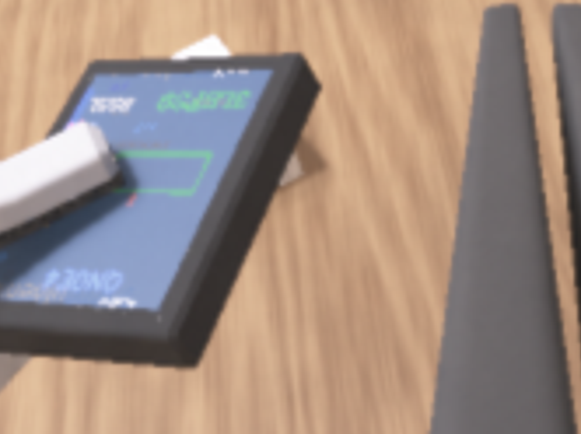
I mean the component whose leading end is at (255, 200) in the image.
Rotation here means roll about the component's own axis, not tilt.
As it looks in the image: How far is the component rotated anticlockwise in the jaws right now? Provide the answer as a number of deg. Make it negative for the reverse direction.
+10
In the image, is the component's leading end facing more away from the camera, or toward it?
toward
